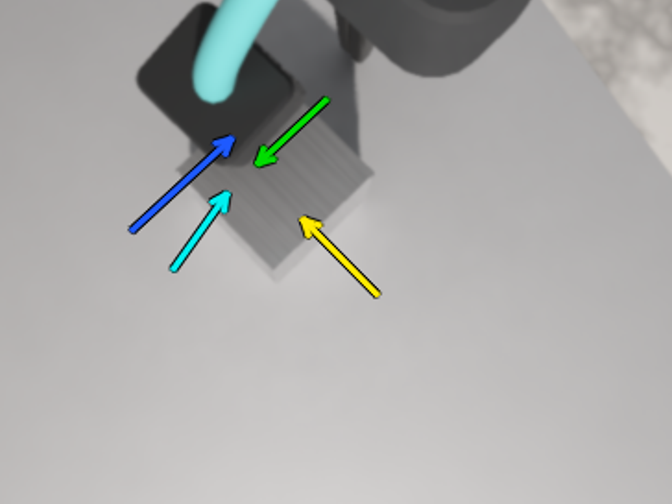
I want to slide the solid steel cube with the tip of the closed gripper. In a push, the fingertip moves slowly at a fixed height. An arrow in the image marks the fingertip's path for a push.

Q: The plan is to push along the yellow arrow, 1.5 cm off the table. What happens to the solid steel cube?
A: It slides along with almost no turn.
